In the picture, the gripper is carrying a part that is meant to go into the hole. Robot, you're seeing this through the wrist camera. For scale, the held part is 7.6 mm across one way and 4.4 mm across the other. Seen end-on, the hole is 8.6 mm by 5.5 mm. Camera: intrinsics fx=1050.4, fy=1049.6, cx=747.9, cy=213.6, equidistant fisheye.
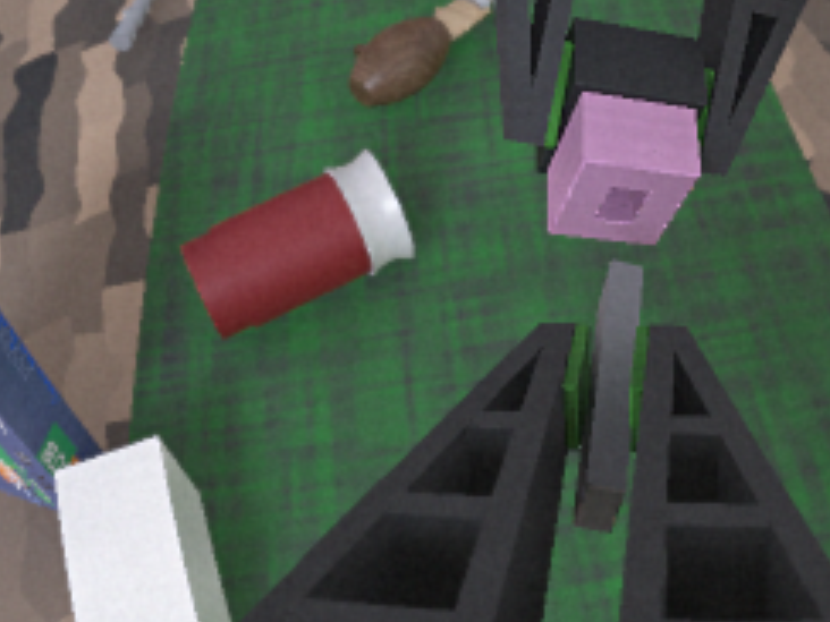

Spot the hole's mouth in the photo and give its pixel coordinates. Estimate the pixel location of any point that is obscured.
(622, 206)

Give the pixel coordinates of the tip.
(621, 283)

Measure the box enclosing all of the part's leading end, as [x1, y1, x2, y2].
[599, 258, 643, 307]

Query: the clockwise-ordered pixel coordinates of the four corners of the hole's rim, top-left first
(612, 187), (650, 192), (631, 224), (595, 219)

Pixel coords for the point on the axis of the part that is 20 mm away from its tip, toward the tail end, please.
(610, 382)

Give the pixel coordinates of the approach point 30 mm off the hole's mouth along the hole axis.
(634, 406)

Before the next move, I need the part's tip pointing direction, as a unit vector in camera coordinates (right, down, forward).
[-0.03, -0.55, 0.83]

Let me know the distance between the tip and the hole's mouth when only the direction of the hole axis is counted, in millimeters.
11.2

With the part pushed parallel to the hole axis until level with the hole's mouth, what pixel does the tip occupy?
(617, 213)

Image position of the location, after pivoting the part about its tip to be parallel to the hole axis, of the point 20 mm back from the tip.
(629, 420)

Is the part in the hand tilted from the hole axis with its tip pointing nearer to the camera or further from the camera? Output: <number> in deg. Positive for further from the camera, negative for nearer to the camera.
25

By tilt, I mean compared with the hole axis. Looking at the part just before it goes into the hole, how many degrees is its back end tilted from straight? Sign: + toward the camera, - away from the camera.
+25°

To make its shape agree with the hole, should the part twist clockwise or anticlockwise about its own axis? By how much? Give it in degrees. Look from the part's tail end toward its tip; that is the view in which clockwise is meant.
Can't tell exactly from this view: somewhere between 26° clockwise and 3° anticlockwise. A closer look or another angle would help.

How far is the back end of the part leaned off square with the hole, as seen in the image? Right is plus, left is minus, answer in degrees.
-6°

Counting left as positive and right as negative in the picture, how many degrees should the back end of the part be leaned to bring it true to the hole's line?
-6°

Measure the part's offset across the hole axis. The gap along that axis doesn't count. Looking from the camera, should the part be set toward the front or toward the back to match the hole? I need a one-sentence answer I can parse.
It should be set toward the front.

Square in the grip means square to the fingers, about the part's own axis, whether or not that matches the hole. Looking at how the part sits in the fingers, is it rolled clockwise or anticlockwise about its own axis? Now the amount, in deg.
Unclear from this view: probably between 20° clockwise and 8° anticlockwise. I'd look again from closer, or from another side.
